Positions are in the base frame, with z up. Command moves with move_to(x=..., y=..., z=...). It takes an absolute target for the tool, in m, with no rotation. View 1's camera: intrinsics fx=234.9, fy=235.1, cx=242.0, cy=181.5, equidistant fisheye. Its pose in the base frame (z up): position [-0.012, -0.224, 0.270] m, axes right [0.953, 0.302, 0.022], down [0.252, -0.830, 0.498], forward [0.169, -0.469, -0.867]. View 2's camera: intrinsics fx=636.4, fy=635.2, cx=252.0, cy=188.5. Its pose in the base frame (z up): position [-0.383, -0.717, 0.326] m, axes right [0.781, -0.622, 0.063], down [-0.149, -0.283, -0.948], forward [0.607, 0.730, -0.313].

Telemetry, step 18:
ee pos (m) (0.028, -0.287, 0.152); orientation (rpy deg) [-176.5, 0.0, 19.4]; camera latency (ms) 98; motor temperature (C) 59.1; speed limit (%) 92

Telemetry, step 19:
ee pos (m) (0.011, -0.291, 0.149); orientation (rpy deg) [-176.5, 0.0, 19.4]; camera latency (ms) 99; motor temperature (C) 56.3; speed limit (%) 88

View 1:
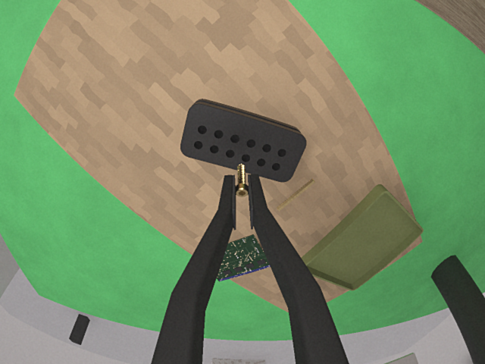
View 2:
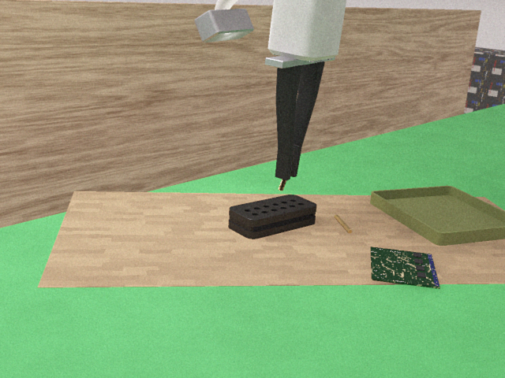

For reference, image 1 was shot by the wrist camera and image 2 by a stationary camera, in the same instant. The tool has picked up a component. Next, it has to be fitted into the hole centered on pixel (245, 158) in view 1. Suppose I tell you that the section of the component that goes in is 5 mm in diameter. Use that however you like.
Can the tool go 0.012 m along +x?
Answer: move_to(x=0.023, y=-0.291, z=0.149)
